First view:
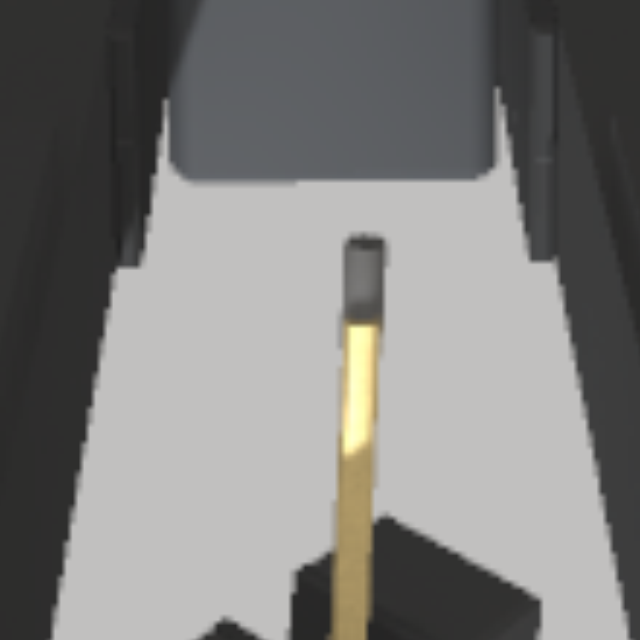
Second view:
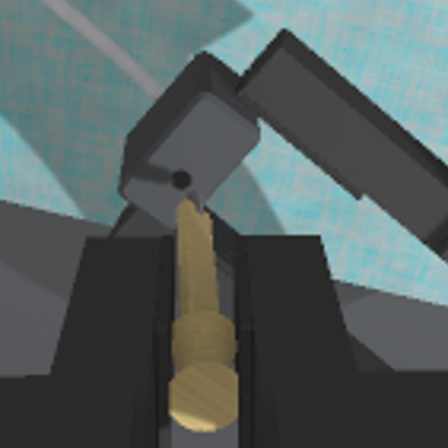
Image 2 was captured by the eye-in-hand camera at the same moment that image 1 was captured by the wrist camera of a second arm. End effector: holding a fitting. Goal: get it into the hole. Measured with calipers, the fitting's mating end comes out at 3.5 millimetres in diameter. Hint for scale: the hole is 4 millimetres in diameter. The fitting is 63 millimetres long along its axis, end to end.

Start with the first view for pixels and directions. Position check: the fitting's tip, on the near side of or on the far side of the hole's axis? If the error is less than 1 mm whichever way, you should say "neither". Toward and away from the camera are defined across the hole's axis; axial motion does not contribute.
near side
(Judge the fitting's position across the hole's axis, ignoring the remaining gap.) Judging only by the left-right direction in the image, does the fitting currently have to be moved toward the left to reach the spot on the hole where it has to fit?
No
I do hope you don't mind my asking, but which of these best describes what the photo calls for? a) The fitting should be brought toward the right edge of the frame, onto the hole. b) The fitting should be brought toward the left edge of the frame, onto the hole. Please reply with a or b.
a
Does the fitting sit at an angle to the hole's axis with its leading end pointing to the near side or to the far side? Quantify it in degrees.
0°
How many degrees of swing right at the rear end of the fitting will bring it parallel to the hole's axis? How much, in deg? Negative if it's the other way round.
+3
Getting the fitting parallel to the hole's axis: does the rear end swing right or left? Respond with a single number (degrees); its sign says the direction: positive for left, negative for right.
-3
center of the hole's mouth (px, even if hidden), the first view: (373, 156)
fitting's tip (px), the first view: (365, 241)
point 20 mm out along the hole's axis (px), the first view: (375, 383)
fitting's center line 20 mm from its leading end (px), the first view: (355, 470)
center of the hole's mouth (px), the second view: (180, 180)
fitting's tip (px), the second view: (192, 199)
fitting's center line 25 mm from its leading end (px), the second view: (196, 262)
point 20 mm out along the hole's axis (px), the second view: (178, 229)
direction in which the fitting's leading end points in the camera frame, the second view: [-0.07, -0.33, 0.94]
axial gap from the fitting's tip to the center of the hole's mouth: 7 mm
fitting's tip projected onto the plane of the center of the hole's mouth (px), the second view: (192, 184)
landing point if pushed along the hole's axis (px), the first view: (364, 165)
